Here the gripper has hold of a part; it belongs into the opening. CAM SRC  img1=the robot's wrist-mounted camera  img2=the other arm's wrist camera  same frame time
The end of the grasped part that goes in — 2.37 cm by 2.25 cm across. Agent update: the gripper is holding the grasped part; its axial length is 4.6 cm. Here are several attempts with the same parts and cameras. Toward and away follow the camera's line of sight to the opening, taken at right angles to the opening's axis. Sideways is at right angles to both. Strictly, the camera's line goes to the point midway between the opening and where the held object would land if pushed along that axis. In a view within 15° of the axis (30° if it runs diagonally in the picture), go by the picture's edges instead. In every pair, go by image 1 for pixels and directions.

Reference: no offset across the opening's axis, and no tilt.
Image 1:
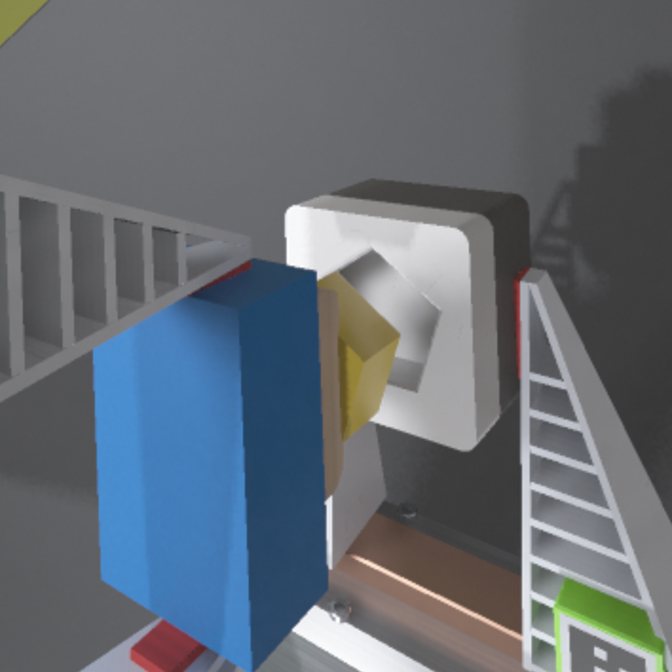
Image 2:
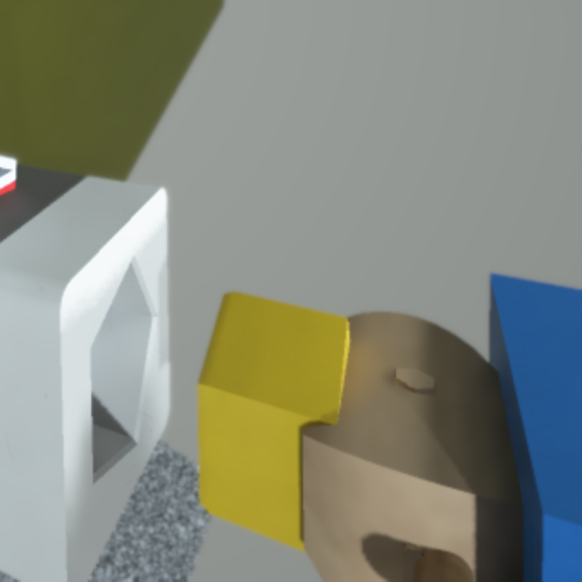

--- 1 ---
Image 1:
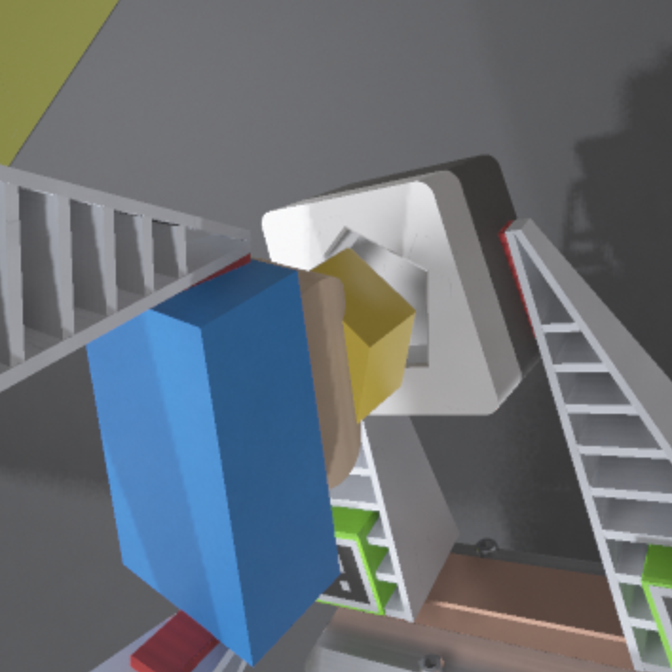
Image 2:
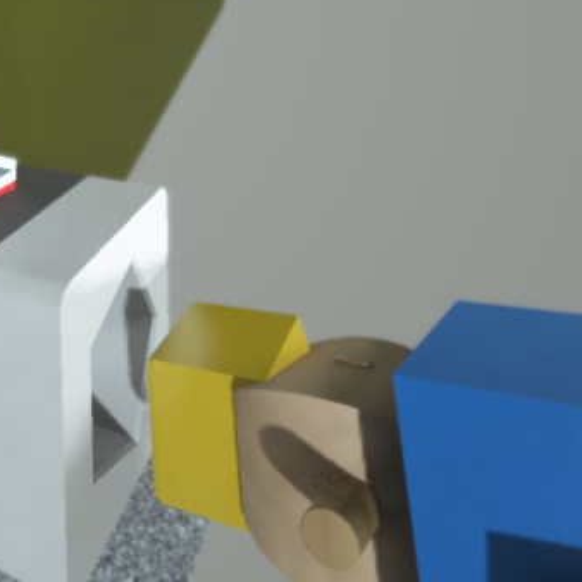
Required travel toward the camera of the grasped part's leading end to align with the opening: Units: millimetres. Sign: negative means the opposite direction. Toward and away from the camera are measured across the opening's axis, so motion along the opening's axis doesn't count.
-2.7
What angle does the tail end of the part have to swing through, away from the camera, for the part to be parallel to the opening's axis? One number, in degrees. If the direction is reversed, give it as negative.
-11
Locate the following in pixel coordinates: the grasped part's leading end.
[360, 314]
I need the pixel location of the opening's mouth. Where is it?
[367, 303]
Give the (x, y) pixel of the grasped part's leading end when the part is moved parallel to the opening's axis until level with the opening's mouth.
[380, 301]
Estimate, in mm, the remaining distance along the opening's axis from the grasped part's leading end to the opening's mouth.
7.7 mm

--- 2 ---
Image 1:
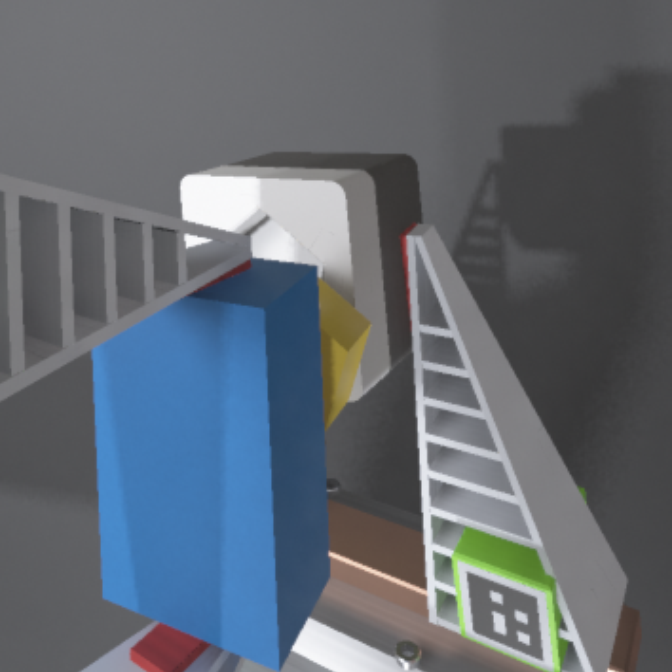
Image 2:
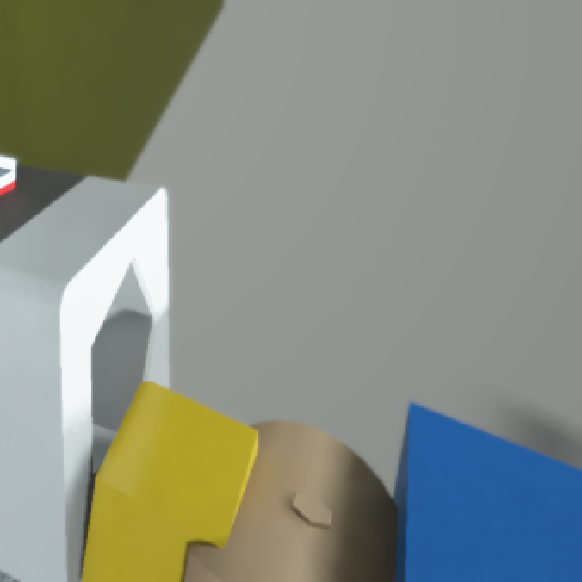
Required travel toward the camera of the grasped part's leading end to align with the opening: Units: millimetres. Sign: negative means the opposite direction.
-4.7
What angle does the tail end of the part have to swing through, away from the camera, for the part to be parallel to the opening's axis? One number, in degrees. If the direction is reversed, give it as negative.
+7
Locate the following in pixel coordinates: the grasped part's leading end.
[309, 331]
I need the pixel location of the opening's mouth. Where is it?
[263, 280]
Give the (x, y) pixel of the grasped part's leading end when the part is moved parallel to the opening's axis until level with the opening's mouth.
[314, 328]
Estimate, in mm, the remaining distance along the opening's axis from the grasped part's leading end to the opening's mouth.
1.7 mm
